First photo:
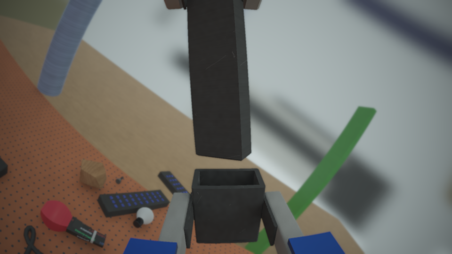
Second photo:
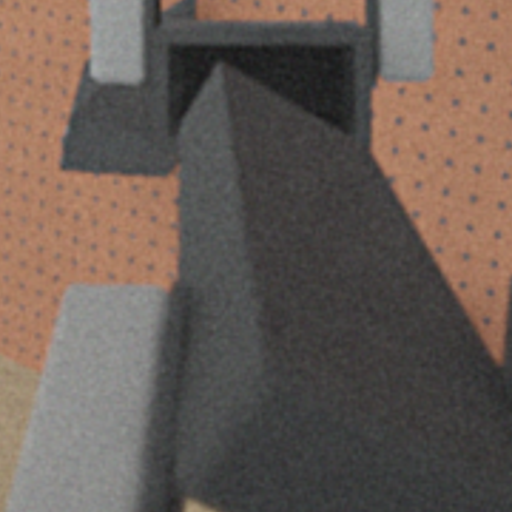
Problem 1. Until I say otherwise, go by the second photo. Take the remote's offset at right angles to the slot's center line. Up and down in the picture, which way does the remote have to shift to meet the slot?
Up

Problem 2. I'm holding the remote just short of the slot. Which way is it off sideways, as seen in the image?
Right.

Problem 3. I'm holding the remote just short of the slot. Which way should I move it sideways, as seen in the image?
Left.

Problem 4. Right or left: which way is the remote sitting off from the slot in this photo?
right

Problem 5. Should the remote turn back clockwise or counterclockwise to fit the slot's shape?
counterclockwise

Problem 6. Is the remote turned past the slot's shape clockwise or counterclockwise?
clockwise

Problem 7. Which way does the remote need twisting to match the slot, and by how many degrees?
Counterclockwise, 32°

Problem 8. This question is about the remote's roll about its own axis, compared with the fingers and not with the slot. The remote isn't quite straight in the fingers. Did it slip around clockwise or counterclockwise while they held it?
It slipped around clockwise, 32 degrees.

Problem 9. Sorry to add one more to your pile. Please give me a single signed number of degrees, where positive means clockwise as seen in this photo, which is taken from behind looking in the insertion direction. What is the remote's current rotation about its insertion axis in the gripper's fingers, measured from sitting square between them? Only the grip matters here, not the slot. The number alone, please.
32

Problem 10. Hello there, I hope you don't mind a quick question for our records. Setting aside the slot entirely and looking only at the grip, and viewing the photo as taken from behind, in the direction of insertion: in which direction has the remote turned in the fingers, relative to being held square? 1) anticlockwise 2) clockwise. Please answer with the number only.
2

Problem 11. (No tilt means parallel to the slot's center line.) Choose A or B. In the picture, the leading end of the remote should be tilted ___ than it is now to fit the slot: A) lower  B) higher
A

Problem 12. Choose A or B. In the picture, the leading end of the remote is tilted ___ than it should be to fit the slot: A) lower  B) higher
B

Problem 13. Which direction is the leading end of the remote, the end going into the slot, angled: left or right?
left

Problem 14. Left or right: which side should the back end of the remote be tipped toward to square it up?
Left

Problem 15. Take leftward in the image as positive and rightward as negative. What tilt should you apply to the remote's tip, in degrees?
-4°
